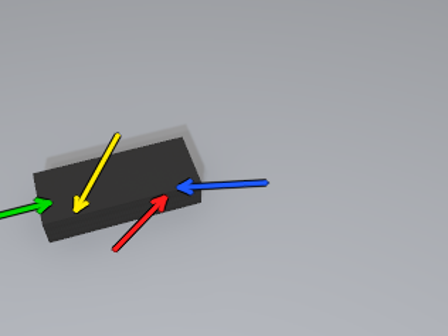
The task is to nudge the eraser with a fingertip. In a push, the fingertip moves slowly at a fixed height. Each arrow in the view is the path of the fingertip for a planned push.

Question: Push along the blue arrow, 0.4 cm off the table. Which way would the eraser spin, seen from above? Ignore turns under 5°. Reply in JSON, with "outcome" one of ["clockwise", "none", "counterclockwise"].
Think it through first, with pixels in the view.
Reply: The push goes from (265, 182) to (179, 187).
In the view, it goes mostly left.
The center of mass is at (117, 188).
The push's line passes through the center of mass.
Pushing left, through the center of mass, slides it with almost no turn.
Answer: {"outcome": "none"}
